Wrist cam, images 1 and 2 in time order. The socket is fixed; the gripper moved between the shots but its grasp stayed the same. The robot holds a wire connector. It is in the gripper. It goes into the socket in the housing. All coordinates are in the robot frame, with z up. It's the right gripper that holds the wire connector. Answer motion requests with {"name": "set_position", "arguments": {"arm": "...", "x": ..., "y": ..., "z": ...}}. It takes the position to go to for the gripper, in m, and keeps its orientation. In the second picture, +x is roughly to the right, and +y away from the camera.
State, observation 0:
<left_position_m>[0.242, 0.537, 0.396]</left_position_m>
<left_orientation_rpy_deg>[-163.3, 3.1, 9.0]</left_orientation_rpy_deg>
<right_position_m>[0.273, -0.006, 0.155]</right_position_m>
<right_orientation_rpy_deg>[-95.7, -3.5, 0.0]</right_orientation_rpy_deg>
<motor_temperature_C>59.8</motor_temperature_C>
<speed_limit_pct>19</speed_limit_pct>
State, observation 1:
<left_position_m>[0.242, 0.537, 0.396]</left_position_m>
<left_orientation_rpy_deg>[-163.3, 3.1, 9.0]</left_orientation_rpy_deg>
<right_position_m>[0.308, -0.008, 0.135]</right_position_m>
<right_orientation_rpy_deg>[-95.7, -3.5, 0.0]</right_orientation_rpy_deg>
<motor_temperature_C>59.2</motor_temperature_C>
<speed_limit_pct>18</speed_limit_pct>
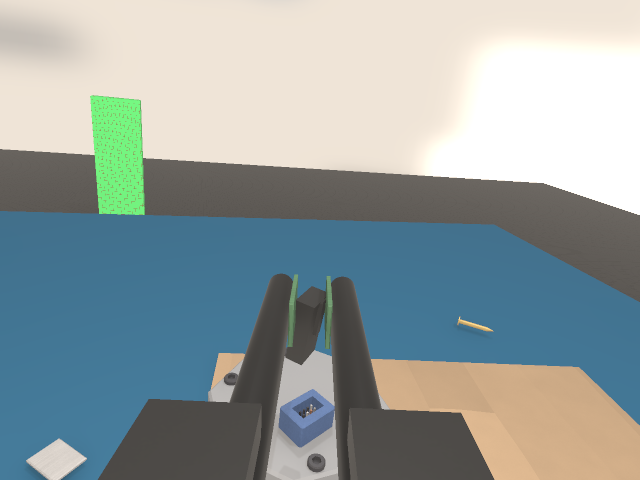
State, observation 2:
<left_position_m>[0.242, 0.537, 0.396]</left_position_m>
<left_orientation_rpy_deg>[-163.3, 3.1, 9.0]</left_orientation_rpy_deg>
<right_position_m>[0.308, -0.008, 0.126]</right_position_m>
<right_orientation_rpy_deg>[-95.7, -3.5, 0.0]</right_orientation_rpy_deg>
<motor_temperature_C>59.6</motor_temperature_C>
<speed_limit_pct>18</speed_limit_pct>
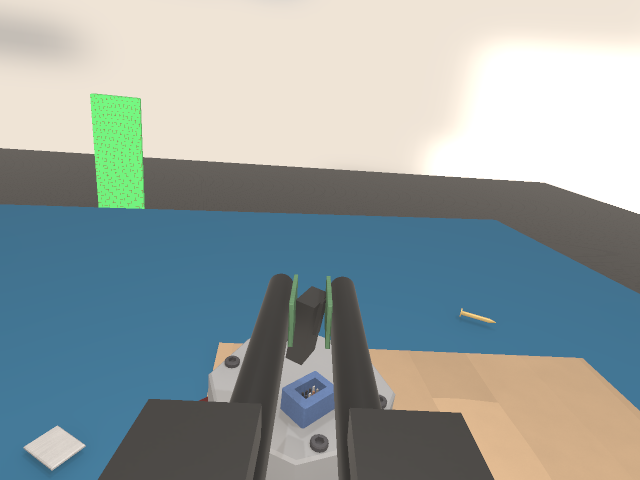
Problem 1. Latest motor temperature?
59.6 C

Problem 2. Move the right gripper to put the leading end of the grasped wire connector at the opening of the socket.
{"name": "set_position", "arguments": {"arm": "right", "x": 0.314, "y": -0.002, "z": 0.107}}

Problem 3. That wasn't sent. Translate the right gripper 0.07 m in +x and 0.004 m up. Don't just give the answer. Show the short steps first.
Now at [0.308, -0.008, 0.126]
Move by [0.070, 0.000, 0.004]
x: 0.308 + 0.070 = 0.378
y: -0.008 + 0.000 = -0.008
z: 0.126 + 0.004 = 0.130
Answer: {"name": "set_position", "arguments": {"arm": "right", "x": 0.378, "y": -0.008, "z": 0.130}}

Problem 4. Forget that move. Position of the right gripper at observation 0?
[0.273, -0.006, 0.155]
